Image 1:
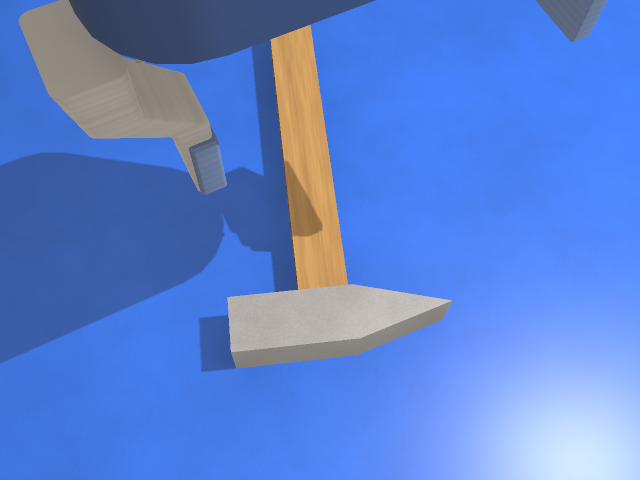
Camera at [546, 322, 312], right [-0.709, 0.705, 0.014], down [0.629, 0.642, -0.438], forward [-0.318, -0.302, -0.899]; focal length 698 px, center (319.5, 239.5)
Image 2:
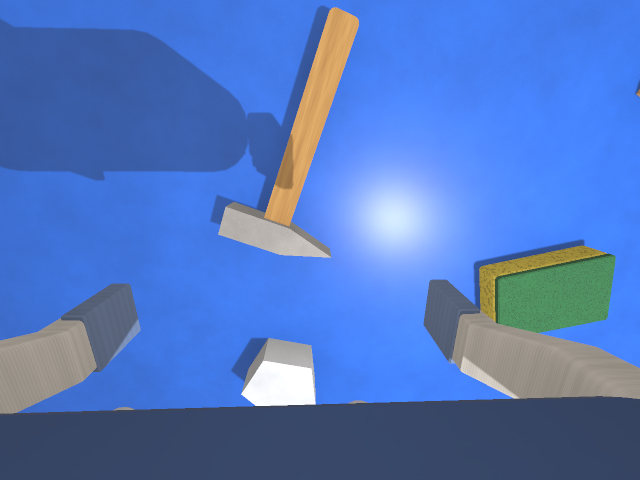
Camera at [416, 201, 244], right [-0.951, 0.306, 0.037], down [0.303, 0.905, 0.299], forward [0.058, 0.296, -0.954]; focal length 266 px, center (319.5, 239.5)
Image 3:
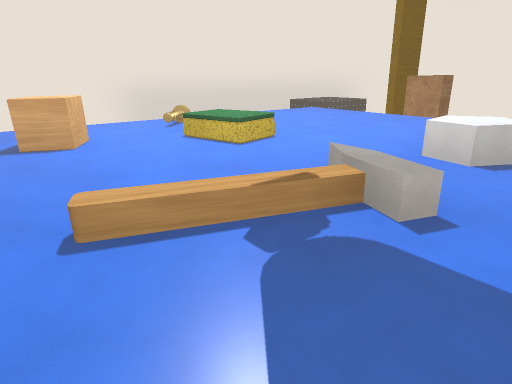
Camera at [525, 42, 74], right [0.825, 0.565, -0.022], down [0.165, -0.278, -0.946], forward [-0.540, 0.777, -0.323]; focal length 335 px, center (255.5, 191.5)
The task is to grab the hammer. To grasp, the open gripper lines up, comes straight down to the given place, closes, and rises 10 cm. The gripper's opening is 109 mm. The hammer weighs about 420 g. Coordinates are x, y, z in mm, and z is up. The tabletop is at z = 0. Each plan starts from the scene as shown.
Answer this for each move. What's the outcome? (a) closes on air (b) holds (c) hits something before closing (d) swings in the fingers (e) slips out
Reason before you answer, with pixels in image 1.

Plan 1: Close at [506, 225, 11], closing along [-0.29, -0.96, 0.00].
Open fingertips: [173, 242] and [275, 449]
Their height above the table: 11 mm
Way in: clear.
The fingers overlap it by 14 mm from their tips.
They meet a corner or a slope.
That's too steep for friction to hold.
Answer: e

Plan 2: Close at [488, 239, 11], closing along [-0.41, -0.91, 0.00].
Open fingertips: [236, 232] and [314, 450]
Their height above the table: 11 mm
Way in: clear.
The fingers overlap it by 14 mm from their tips.
Width at the pads: 29 mm
Once gripped, the pads press on it head-on.
Weight: about 420 g
Center of mass: [317, 305], 23 mm horizontally from the middle of where it's gripped
The pads can hold that.
Answer: b

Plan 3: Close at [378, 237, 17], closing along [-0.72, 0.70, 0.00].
Open fingertips: [320, 177] and [540, 176]
Their height above the table: 17 mm
Way in: a finger hits the hammer at [318, 192].
Answer: c

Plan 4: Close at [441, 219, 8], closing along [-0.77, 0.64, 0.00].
Open fingertips: [202, 249] and [426, 233]
Their height above the table: 8 mm
Way in: clear.
The fingers overlap it by 11 mm from their tips.
Width at the pads: 22 mm
Once gripped, the pads press on it head-on.
Weight: about 420 g
Center of mass: [317, 305], 34 mm horizontally from the middle of where it's gripped
The pads can hold that.
Answer: b

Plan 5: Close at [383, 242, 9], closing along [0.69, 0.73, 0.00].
Open fingertips: [420, 108] and [442, 299]
Their height above the table: 9 mm
Way in: a finger hits the hammer at [427, 297].
Answer: c

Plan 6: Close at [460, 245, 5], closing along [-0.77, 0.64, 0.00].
Open fingertips: [208, 313] and [440, 295]
Their height above the table: 5 mm
Way in: clear.
The fingers overlap it by 20 mm from their tips.
Width at the pads: 87 mm
Once gripped, the pads press on it about 10° from head-on.
Weight: about 420 g
Center of mass: [317, 305], 3 mm horizontally from the middle of where it's gripped
The pads can hold that.
Answer: b
